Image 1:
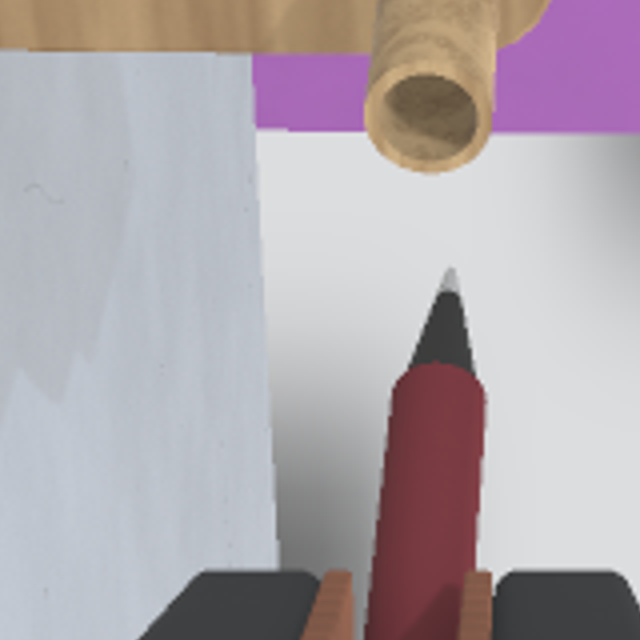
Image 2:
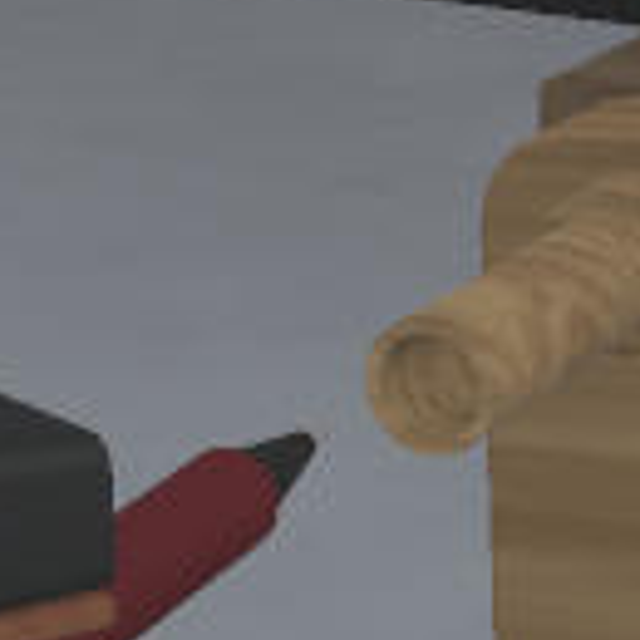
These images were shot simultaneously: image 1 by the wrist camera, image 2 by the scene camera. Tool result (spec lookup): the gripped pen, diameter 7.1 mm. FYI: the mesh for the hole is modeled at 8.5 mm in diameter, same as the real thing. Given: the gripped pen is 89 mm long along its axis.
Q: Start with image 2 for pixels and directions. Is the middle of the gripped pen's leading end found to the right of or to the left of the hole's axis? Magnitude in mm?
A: right, 1.3 mm
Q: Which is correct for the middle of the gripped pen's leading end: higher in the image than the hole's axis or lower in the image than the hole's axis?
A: higher
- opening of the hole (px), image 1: [428, 118]
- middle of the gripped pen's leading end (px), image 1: [451, 270]
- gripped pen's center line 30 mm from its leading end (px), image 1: [426, 538]
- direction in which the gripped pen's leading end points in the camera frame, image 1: [0.03, -0.74, 0.67]
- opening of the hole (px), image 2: [429, 387]
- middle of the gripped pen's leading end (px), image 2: [324, 428]
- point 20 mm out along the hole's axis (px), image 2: [309, 464]
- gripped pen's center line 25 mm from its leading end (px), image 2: [163, 547]
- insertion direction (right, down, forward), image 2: [0.36, -0.24, 0.90]
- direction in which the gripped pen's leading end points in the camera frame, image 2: [0.31, -0.27, 0.91]
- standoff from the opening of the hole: 19.9 mm
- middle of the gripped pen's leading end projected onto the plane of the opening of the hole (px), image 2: [444, 354]
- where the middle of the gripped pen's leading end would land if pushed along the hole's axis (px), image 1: [460, 132]
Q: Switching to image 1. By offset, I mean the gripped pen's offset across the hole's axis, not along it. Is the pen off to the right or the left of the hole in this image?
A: The right
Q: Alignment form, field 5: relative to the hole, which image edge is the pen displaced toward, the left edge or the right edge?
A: Right edge
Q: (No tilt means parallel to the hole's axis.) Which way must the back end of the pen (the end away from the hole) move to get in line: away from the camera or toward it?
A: Toward it
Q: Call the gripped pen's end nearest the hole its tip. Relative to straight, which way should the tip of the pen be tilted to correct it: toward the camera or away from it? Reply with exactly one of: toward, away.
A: away
